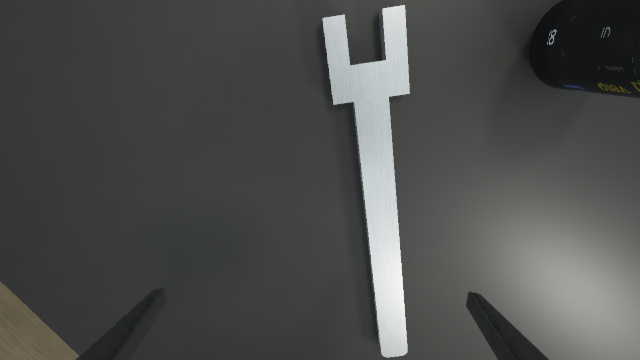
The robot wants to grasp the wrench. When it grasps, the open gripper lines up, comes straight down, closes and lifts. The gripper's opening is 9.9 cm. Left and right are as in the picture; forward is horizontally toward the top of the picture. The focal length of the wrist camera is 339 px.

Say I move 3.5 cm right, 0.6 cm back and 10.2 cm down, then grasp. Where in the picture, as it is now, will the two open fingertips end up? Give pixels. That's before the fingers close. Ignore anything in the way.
(294, 195) and (454, 197)

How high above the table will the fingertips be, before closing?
0.7 cm

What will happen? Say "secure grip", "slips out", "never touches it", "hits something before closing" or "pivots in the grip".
secure grip
